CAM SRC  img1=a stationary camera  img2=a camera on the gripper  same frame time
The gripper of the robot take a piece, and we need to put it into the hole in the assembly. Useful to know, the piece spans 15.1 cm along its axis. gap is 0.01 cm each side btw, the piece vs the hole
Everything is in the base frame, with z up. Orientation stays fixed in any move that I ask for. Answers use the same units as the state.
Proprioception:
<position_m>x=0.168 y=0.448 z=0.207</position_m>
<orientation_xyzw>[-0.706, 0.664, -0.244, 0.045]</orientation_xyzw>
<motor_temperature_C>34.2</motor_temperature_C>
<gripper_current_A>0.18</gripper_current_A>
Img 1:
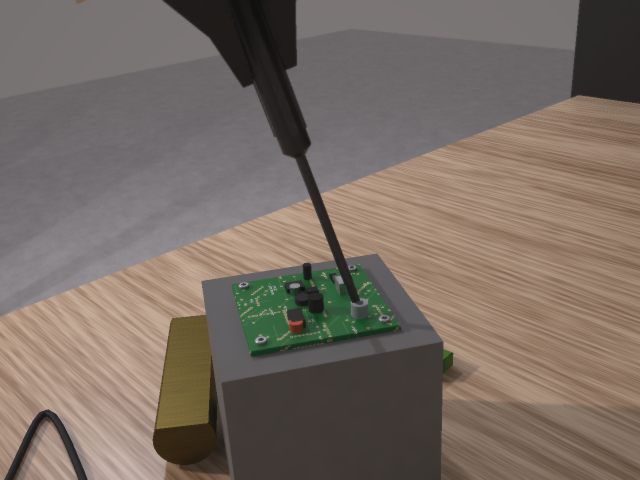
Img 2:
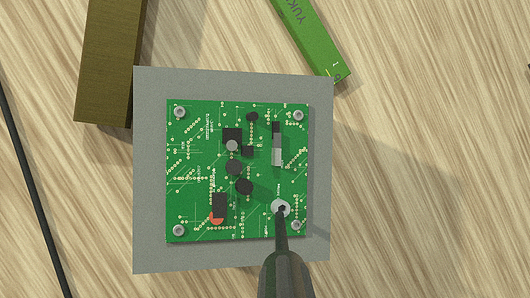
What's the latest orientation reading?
[-0.706, 0.664, -0.244, 0.045]
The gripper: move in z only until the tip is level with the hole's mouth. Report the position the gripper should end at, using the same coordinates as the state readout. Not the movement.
x=0.168 y=0.448 z=0.205
